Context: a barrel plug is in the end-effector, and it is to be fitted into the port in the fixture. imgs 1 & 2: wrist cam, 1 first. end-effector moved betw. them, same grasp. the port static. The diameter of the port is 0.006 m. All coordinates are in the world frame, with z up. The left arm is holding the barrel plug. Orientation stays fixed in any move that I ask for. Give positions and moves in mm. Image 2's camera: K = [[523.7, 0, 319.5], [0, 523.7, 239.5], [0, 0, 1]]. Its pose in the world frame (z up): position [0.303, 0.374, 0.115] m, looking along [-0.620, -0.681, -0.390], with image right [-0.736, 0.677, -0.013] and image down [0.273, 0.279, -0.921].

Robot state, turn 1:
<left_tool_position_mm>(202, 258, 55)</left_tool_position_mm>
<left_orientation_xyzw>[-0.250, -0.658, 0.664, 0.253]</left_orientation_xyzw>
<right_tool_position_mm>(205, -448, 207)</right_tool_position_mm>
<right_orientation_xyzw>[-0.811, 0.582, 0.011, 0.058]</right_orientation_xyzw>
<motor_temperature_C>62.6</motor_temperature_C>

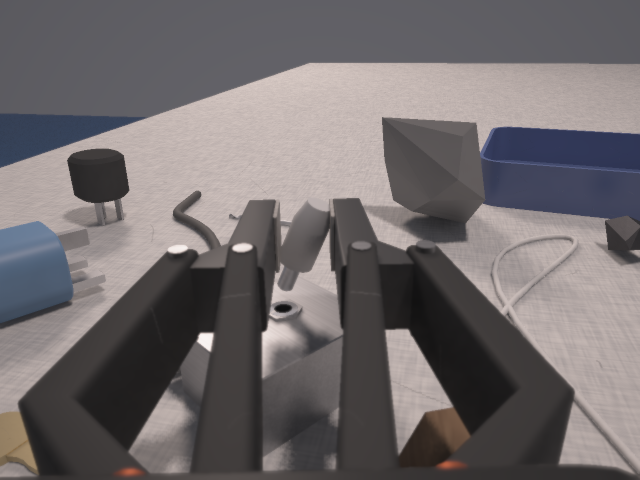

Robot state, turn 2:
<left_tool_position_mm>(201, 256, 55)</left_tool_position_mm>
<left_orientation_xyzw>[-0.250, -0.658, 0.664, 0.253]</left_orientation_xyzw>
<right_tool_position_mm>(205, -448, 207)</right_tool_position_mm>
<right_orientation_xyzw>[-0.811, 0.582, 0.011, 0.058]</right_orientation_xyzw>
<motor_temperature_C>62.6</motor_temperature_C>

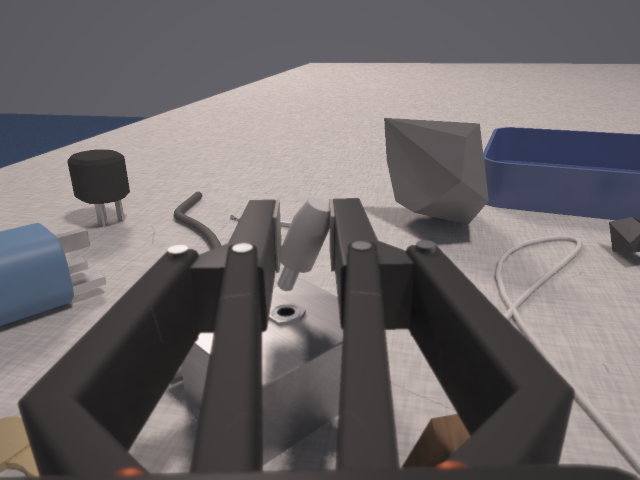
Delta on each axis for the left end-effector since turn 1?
(-1, -2, 0)
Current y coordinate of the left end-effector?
256
